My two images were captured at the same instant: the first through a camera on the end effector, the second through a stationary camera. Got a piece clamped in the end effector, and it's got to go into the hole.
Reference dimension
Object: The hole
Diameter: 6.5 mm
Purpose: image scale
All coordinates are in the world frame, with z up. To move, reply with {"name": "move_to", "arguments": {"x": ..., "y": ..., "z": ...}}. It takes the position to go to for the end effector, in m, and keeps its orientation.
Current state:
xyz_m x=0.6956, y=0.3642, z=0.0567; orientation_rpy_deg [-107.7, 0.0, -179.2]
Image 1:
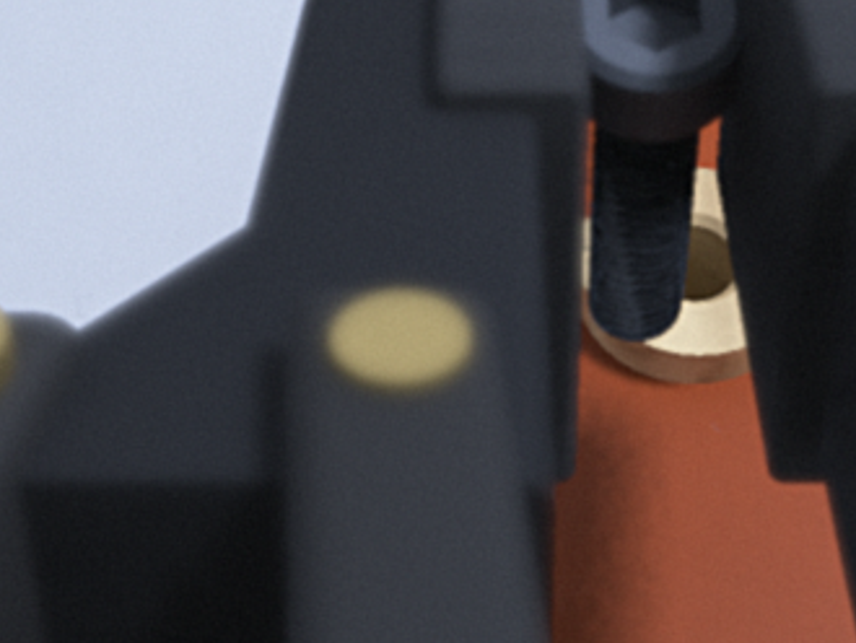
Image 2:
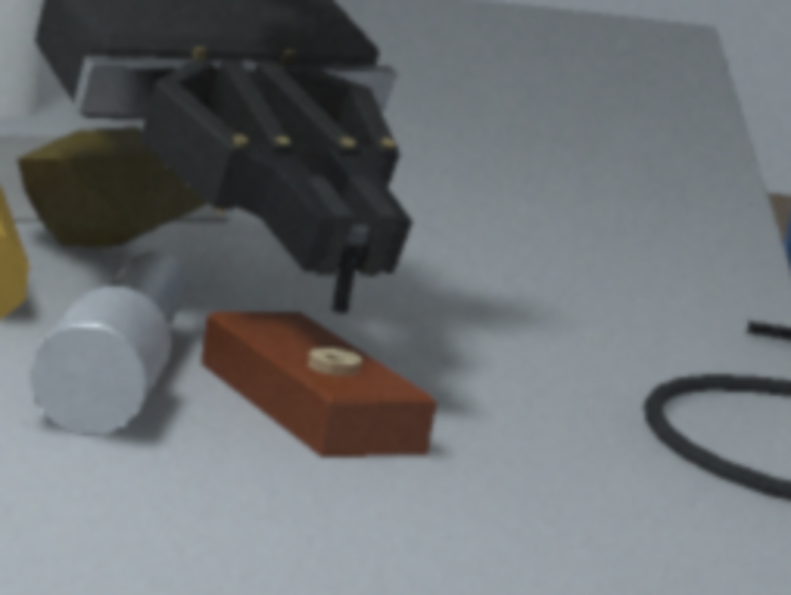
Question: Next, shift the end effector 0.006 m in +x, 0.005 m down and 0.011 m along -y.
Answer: {"name": "move_to", "arguments": {"x": 0.7016, "y": 0.3532, "z": 0.0517}}

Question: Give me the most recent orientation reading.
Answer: [-107.7, 0.0, -179.2]
